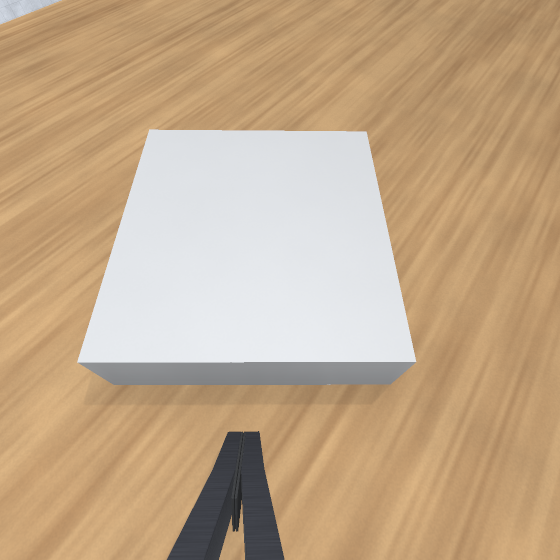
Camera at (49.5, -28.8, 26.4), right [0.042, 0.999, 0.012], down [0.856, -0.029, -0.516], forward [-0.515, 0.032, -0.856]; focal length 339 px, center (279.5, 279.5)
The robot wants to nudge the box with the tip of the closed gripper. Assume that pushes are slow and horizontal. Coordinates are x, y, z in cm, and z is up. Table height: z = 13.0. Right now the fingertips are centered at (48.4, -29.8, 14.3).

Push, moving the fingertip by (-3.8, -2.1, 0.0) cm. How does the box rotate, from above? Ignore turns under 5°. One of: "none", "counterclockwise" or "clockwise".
clockwise
